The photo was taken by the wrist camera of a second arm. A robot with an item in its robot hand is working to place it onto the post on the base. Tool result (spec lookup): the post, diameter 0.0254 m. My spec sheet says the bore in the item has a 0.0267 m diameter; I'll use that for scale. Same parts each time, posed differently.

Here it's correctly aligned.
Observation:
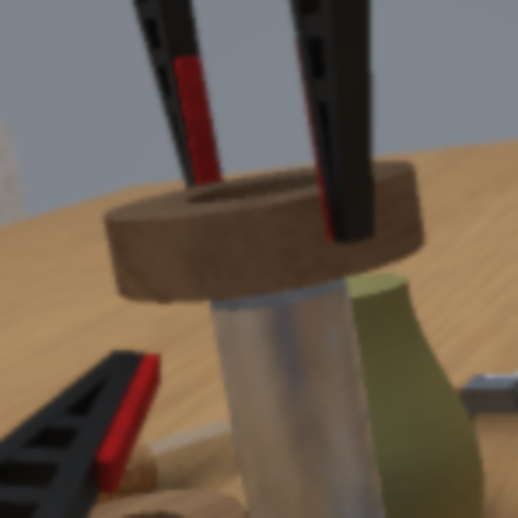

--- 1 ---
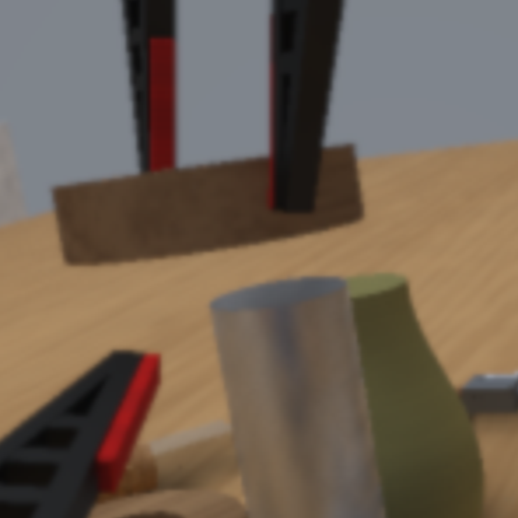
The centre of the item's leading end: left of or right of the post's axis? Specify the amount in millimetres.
9 mm left

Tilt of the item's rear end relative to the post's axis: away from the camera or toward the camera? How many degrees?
4° away

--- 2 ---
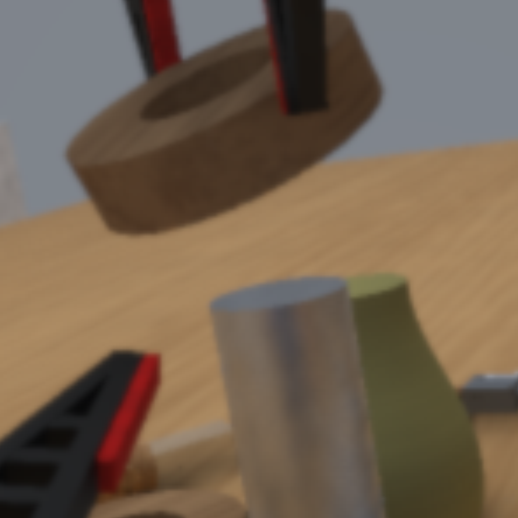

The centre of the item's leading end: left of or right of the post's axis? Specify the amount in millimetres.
2 mm left

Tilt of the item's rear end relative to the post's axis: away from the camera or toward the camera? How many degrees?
13° toward

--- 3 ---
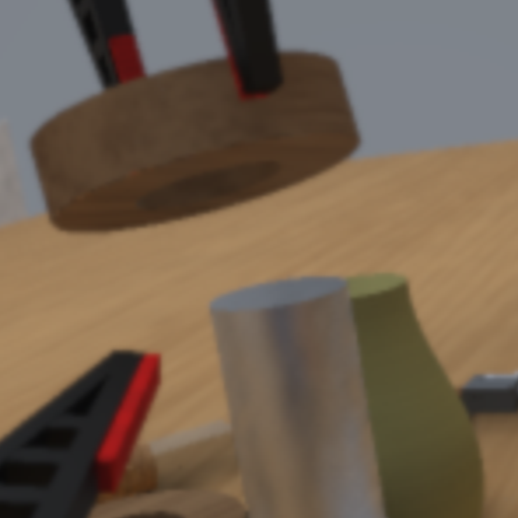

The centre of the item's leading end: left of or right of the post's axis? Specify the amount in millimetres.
9 mm left

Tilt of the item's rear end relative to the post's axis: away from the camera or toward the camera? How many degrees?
16° away

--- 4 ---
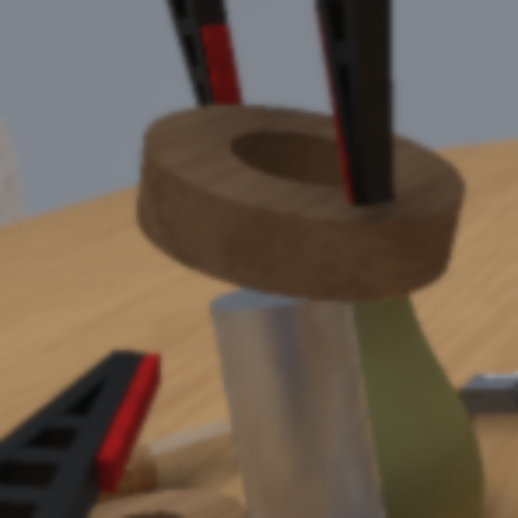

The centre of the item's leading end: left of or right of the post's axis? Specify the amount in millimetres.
5 mm right

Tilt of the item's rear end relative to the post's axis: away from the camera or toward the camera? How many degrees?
16° toward

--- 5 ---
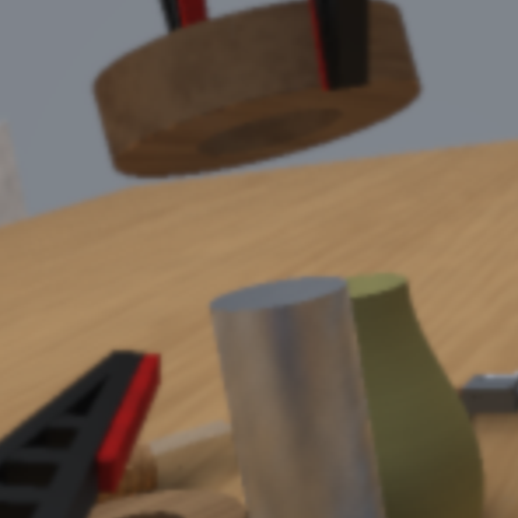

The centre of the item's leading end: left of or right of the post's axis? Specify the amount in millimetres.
3 mm right

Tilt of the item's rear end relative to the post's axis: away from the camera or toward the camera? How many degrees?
14° away
